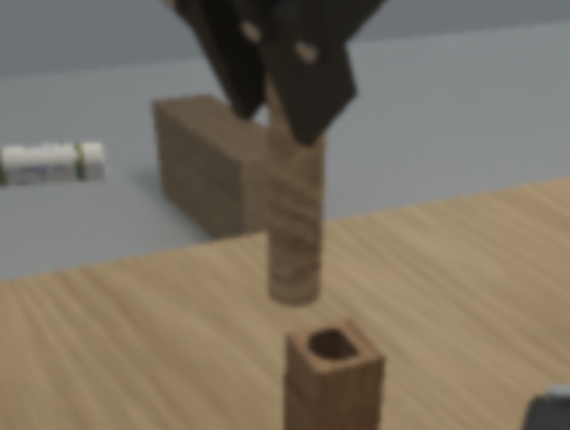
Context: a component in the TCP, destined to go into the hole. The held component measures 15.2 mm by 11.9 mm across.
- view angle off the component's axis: 58°
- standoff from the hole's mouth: 21.9 mm
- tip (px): [294, 292]
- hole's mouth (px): [334, 344]
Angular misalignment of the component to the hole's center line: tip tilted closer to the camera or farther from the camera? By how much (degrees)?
0°
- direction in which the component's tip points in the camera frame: [-0.10, 0.77, 0.63]
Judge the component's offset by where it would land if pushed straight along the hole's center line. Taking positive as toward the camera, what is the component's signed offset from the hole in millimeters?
+6.4 mm
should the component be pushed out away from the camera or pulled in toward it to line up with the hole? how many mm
pushed out away from the camera, 6.4 mm
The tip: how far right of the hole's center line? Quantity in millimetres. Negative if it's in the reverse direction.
-12.3
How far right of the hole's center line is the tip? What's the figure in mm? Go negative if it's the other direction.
-12.3
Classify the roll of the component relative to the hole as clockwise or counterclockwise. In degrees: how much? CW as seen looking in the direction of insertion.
Unclear from this view: somewhere between 7° counterclockwise and 36° counterclockwise. A closer look or another angle would help.
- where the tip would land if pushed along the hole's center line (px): [293, 355]
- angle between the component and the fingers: 26°
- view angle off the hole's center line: 55°
